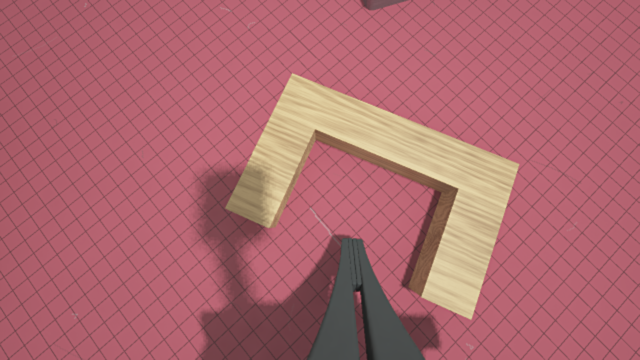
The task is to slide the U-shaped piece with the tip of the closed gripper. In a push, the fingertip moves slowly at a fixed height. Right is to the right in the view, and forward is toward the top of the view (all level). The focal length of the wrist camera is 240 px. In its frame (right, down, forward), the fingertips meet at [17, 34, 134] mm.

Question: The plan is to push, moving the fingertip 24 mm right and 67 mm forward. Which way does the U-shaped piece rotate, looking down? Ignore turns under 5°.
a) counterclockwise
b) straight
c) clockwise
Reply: b

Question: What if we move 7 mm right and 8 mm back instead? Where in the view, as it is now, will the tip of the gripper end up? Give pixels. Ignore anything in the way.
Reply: [365, 256]

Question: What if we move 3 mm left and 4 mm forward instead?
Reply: [345, 234]

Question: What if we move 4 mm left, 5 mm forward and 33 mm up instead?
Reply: [350, 236]

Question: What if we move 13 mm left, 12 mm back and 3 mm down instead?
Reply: [328, 263]

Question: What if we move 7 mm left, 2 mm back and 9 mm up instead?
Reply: [340, 247]
